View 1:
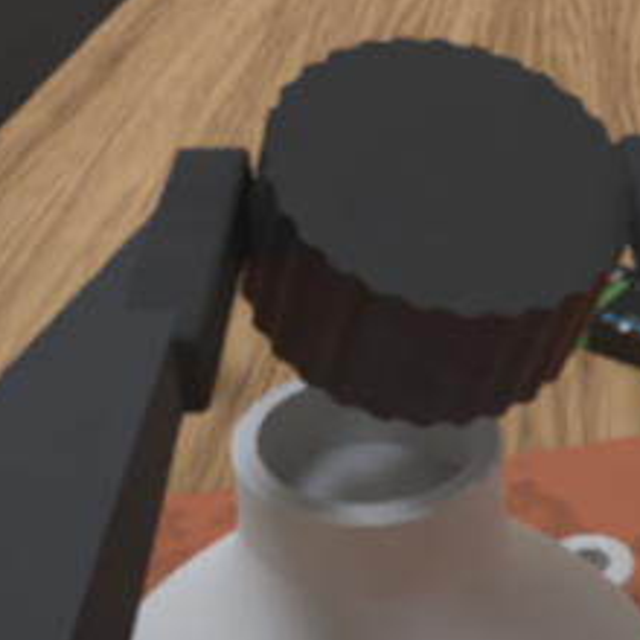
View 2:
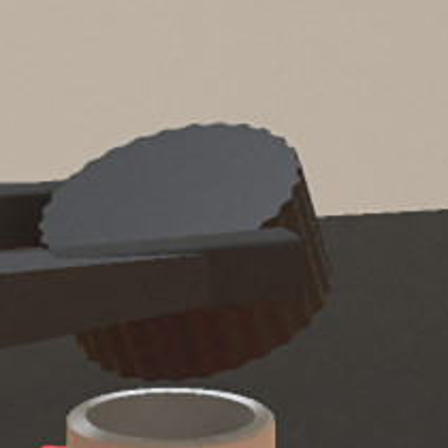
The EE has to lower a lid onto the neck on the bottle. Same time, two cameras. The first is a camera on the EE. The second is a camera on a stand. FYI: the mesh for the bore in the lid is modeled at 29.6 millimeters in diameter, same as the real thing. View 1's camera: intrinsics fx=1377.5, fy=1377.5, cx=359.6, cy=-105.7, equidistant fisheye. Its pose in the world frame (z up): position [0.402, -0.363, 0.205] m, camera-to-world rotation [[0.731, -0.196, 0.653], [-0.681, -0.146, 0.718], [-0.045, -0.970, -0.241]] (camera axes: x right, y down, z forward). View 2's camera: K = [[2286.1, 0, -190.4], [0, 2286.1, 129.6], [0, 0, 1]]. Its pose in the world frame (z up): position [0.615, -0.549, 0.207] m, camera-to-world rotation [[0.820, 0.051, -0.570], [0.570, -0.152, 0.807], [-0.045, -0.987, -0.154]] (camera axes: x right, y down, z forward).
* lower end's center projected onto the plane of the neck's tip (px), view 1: [417, 417]
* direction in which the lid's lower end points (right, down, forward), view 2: [0.34, 0.84, 0.43]
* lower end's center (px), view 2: [202, 301]
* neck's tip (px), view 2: [170, 414]
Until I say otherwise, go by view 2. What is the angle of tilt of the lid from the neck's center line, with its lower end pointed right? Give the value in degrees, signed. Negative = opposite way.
14.2
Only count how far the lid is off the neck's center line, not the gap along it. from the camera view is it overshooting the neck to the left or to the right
to the right
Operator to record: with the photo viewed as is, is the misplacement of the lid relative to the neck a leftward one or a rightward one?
Rightward
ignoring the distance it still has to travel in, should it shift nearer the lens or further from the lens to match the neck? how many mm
further from the lens, 3.9 mm
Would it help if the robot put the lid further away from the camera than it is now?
Yes
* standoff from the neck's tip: 16.8 mm
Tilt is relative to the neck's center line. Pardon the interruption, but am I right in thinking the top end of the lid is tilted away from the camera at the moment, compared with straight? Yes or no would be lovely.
No
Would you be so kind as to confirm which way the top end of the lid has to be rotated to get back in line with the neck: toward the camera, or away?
Away
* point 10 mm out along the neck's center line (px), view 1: [363, 355]
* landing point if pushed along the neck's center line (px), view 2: [204, 422]
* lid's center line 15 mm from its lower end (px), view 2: [172, 208]
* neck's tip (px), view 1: [367, 435]
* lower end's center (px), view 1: [413, 280]
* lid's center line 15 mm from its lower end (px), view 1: [447, 179]
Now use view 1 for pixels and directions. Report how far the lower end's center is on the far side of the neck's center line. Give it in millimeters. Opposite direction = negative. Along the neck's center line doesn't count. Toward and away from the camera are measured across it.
2.9
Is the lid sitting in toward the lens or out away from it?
out
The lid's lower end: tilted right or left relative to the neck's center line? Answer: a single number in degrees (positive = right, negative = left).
-13.0
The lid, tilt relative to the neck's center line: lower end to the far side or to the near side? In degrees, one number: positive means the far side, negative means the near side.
21.2
